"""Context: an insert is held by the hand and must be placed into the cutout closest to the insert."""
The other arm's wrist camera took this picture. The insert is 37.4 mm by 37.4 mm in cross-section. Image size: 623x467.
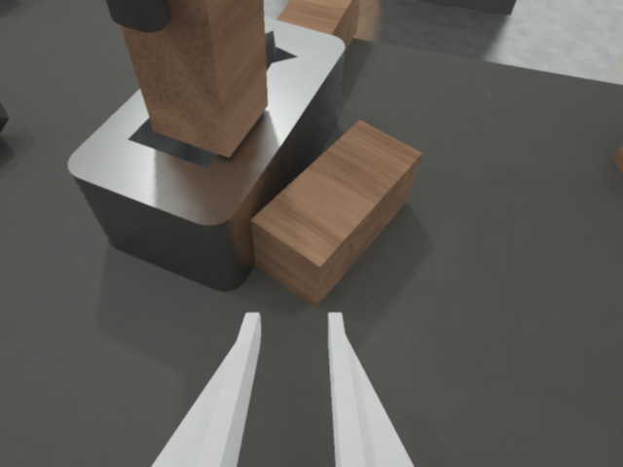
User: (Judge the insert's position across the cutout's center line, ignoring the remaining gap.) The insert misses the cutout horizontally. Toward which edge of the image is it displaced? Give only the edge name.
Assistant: right
